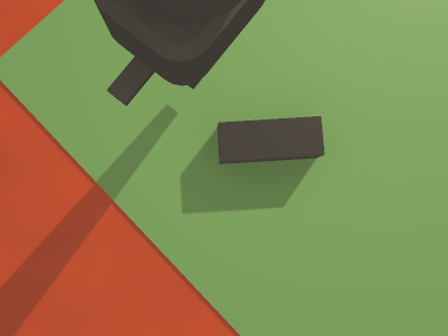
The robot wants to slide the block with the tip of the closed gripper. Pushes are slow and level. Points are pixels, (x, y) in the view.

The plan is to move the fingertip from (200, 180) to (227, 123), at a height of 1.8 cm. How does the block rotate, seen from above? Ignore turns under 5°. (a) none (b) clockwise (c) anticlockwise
b

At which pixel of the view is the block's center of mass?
(268, 140)

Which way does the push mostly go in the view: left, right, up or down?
up
